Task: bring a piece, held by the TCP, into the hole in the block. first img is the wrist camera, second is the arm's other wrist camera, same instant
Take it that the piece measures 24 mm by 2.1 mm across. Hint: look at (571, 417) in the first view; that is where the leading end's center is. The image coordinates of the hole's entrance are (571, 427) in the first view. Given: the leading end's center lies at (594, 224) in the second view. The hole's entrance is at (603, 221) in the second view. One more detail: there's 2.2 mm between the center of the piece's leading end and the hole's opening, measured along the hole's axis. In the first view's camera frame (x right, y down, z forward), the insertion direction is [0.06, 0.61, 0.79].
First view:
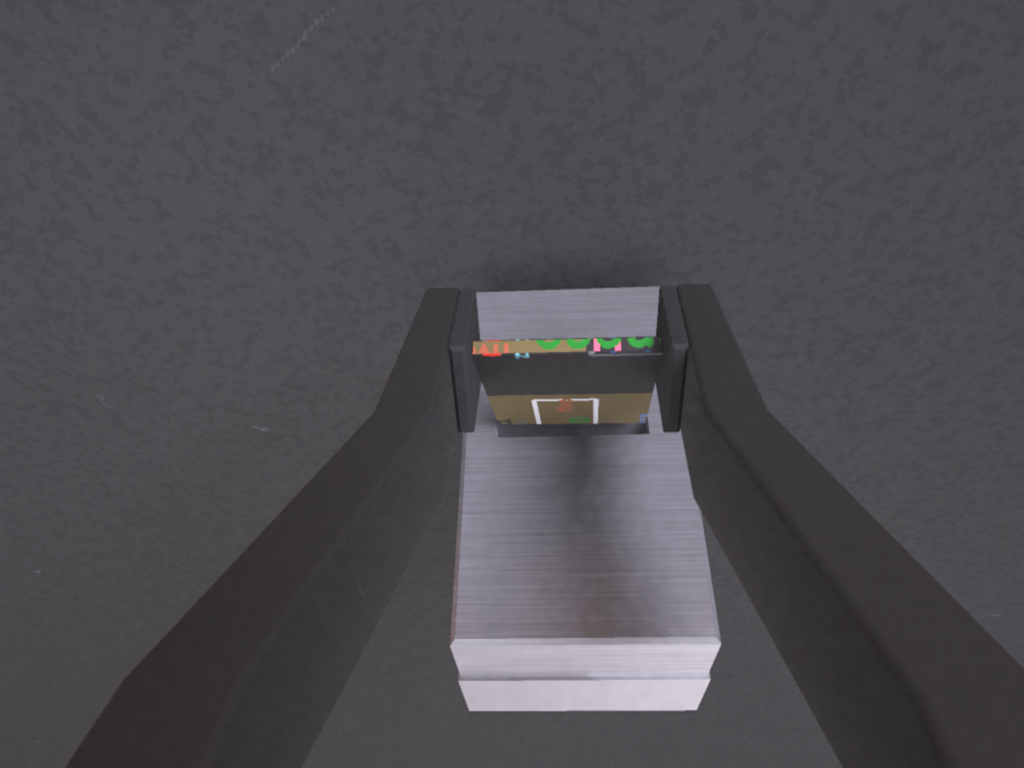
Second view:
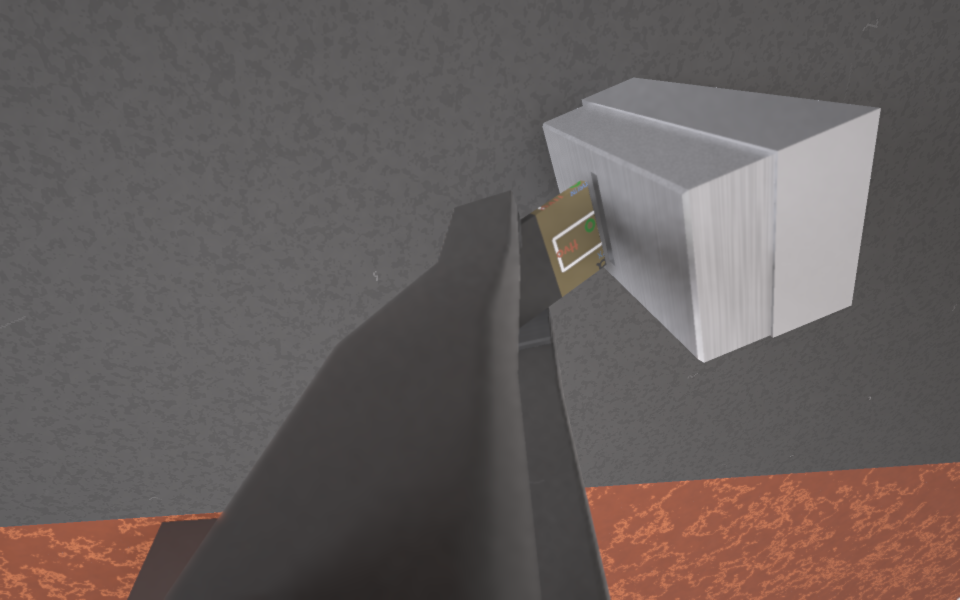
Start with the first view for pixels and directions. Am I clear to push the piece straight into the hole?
No. Swing the piece's rear end 18.8° away from the viewer, pivoting on its leading end. Then push it straight in.
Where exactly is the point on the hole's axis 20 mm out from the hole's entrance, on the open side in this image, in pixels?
(571, 349)
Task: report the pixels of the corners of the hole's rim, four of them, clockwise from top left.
(495, 420), (647, 416), (649, 434), (495, 437)
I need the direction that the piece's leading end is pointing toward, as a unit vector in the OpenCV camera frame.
[0.09, 0.33, 0.94]
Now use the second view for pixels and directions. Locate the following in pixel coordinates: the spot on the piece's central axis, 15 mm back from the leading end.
(548, 256)
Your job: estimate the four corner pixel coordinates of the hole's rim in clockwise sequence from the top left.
(590, 171), (596, 175), (615, 266), (609, 261)
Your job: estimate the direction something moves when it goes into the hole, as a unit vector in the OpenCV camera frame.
[0.92, -0.39, -0.02]
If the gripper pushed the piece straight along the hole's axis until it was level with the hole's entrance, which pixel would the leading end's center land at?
(603, 220)
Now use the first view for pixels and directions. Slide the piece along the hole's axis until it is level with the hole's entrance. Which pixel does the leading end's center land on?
(571, 425)
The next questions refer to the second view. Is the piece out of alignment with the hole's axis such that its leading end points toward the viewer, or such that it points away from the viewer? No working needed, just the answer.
Away
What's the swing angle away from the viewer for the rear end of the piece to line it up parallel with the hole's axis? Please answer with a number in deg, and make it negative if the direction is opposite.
+15.6
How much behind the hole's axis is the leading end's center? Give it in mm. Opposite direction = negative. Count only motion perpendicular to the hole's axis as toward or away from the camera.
+0.3
